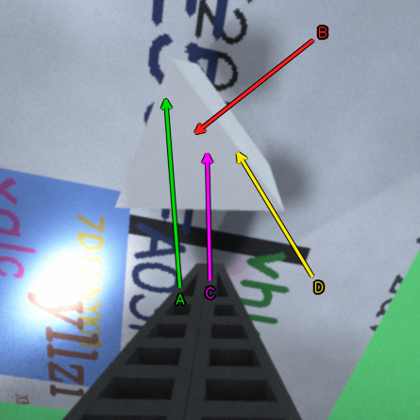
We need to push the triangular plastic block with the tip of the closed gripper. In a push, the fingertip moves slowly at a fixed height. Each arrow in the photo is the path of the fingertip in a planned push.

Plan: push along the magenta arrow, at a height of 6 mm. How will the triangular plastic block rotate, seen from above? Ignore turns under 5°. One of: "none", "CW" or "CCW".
none
